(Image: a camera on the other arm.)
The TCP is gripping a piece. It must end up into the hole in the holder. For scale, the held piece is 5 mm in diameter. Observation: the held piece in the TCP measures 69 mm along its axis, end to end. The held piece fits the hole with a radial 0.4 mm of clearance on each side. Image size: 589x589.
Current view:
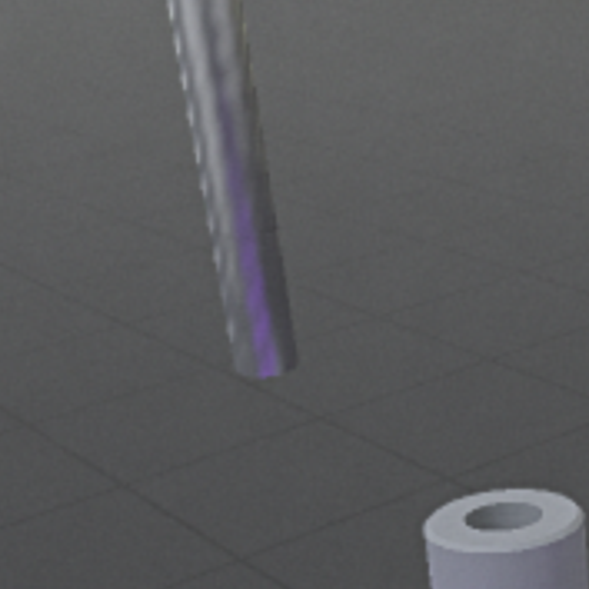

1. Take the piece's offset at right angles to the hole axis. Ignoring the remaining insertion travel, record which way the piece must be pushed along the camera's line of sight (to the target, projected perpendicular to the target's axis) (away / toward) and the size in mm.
Toward, 16.5 mm
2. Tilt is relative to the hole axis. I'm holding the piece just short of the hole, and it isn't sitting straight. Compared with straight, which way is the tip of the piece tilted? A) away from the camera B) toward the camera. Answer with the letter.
A
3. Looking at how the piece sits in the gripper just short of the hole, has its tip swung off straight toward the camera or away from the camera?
Its tip has swung 5° away from the camera.
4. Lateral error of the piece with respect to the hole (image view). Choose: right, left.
Left
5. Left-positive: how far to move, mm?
-16.2 mm
